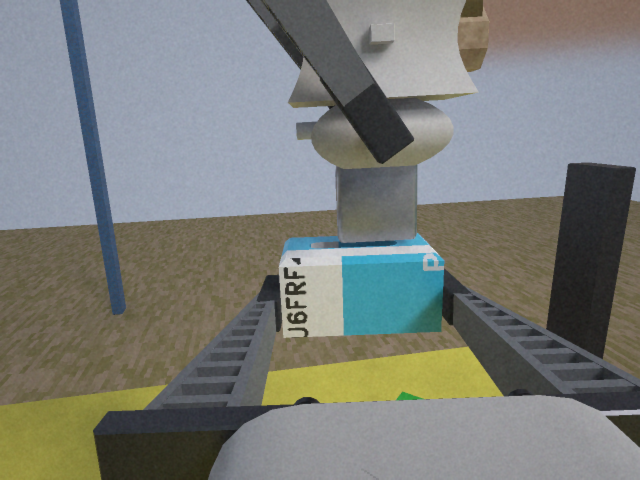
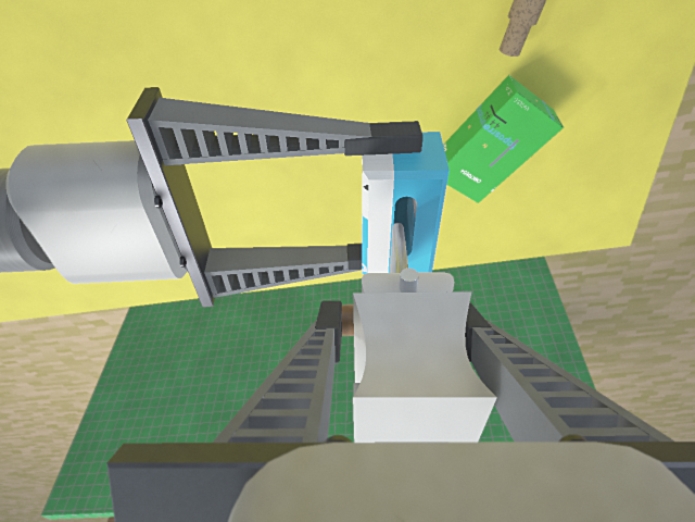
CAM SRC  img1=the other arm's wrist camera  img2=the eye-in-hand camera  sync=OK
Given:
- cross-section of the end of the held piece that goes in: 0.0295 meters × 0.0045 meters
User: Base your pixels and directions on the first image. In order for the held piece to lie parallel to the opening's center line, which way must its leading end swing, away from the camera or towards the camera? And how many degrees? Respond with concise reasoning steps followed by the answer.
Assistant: If it were straight, the held piece would be seen about 74° from end-on
It's seen about 75° from end-on
Its back end leans 75 - 74 = 1° away from the camera, so its leading end points towards the camera
Answer: Away, 1°
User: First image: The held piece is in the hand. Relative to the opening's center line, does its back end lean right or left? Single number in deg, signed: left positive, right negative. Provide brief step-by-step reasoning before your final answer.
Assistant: Leading end at [377, 239]
50 mm back along its center line: [375, 99]
If it were straight, that would be at [377, 98]
The difference has a component of 2.1 px left
At about 2.95 px/mm, that's 2.1 / 2.95 = 0.7 mm
Its back end leans asin(0.7 / 50) = 1° that way, so its leading end points right
Answer: 1
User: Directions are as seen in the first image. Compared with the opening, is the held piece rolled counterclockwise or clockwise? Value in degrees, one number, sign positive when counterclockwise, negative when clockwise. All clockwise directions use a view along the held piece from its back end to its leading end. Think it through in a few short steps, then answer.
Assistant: Across its leading end, its midline runs from [340, 241] to [413, 237]
Matched to the opening, that would run from [340, 241] to [413, 237]
So it's rolled about 0°
Answer: 0
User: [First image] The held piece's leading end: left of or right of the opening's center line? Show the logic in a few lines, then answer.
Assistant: Leading end at [377, 239], opening at [352, 244]
Gap along the axis ≈ 2.2 mm
Pushed straight in, it lands at [377, 245]
Its miss has a component of 24.4 px right
Scale that way ≈ 2.66 px/mm
Offset = 24.4 / 2.66 = 9.2 mm
Answer: Right
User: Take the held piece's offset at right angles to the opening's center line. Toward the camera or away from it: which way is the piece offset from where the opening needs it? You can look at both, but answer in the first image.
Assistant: Toward
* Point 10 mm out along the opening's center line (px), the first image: [352, 218]
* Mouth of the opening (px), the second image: [403, 229]
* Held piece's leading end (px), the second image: [396, 248]
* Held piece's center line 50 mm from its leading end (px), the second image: [405, 348]
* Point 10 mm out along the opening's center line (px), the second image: [405, 246]
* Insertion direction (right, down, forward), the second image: [0.02, -0.72, 0.69]
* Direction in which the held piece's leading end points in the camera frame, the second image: [0.01, -0.71, 0.70]
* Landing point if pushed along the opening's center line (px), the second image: [395, 244]
